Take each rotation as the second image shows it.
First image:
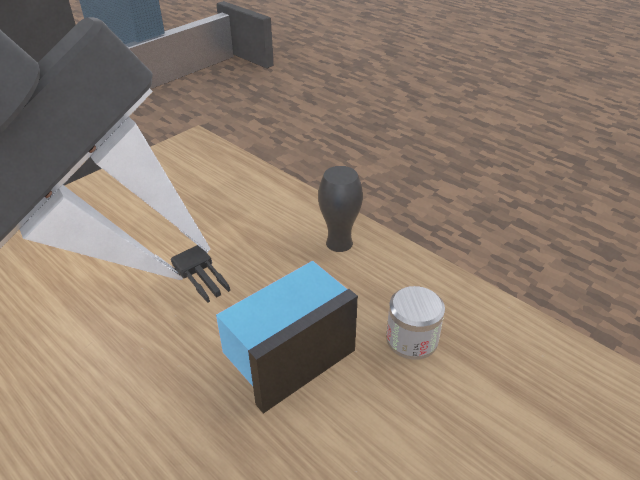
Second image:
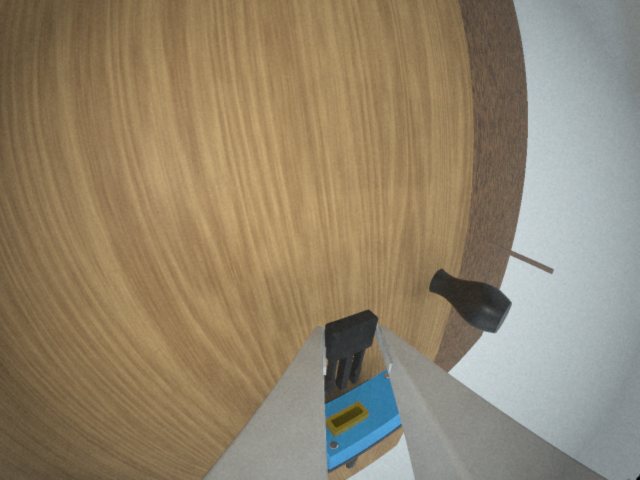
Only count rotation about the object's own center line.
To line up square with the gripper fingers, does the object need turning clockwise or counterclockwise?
Clockwise

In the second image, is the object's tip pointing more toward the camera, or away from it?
Away

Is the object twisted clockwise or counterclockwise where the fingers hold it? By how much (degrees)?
Counterclockwise, 28 deg
